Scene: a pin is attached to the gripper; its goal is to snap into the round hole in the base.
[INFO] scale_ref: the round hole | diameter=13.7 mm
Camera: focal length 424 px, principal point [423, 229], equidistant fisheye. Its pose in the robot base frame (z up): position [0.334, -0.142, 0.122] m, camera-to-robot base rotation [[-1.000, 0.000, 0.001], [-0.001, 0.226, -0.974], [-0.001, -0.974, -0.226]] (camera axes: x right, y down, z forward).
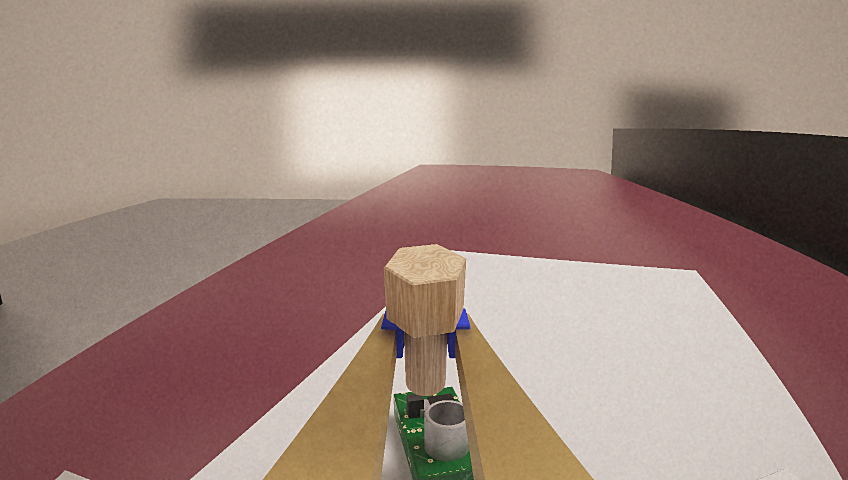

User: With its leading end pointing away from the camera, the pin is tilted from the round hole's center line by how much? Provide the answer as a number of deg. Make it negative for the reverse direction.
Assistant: 12
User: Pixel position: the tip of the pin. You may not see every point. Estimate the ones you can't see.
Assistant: [425, 381]
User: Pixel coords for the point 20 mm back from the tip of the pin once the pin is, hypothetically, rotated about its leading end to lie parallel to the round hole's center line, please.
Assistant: [425, 329]
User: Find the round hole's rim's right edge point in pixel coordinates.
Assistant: [467, 413]
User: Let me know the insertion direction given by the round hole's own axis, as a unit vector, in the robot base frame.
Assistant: [0.00, 0.00, -1.00]
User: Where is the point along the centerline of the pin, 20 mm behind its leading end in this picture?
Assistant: [425, 336]
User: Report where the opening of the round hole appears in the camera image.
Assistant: [448, 413]
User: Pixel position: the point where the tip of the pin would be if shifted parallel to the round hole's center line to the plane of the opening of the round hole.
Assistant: [425, 412]
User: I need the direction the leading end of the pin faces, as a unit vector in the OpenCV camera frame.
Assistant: [0.00, 0.90, 0.43]
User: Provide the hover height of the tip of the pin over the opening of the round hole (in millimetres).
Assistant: 13.3
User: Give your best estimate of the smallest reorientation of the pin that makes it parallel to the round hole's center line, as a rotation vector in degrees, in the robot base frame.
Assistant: [12, 0, 0]
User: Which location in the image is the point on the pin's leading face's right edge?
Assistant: [445, 381]
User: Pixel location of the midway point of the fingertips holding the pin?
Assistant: [425, 323]
